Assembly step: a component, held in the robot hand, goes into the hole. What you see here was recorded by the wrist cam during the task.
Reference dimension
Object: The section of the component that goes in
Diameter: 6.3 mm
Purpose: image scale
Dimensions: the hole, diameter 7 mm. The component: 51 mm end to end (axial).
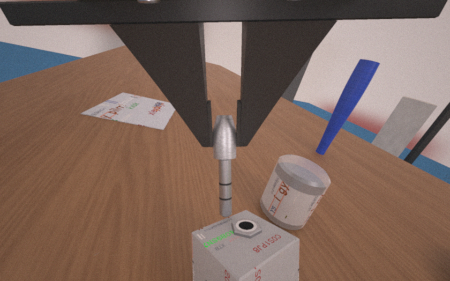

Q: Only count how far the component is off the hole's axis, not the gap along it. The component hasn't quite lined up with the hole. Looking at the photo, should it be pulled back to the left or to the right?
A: It should be pulled back to the right.
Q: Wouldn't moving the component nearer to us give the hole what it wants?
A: Yes
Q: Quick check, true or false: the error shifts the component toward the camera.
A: False
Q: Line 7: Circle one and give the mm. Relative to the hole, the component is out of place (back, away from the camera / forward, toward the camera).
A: Back, away from the camera, 9.0 mm
